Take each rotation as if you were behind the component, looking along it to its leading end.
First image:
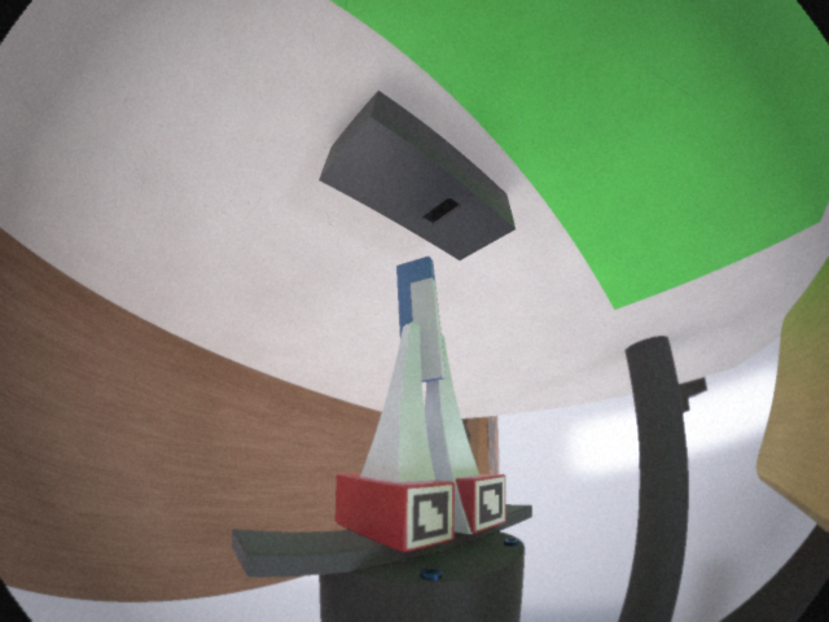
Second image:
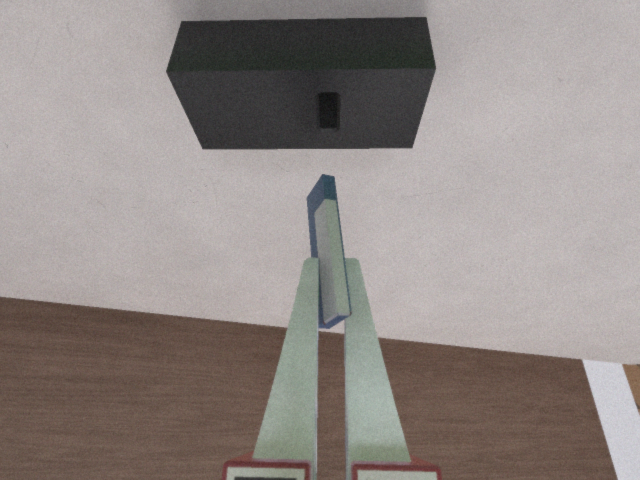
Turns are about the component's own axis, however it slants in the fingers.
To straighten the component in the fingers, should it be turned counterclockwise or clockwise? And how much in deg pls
25° counterclockwise
